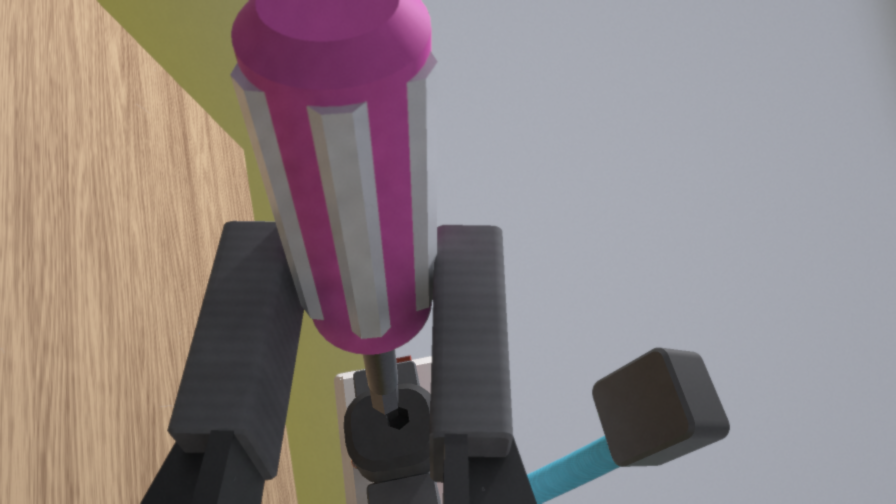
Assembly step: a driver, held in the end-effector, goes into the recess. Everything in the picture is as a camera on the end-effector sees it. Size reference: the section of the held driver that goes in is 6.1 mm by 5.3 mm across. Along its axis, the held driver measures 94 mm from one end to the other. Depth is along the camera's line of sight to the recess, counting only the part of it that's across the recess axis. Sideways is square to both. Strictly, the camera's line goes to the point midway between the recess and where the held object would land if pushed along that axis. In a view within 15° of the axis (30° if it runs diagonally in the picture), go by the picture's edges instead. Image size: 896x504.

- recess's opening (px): (397, 417)
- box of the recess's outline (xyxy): [386, 406, 409, 429]
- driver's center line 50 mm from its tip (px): (366, 264)
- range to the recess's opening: 17.0 cm
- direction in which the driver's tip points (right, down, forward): [-0.02, 0.60, 0.80]
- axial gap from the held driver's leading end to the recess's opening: 27.4 mm
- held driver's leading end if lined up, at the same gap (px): (384, 378)
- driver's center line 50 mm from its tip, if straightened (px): (346, 289)
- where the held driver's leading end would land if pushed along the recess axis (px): (398, 438)
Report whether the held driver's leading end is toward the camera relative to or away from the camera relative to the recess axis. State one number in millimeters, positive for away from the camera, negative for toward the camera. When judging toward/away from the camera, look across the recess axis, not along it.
-4.9
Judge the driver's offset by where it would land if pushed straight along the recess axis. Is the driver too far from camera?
No
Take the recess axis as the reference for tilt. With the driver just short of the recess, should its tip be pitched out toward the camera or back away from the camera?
Back away from the camera
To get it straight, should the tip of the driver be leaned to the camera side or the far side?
Lean it 4° to the far side.
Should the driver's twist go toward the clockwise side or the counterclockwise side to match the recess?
counterclockwise
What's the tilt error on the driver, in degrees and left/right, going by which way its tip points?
5° left
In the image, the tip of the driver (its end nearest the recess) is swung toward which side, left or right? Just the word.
left
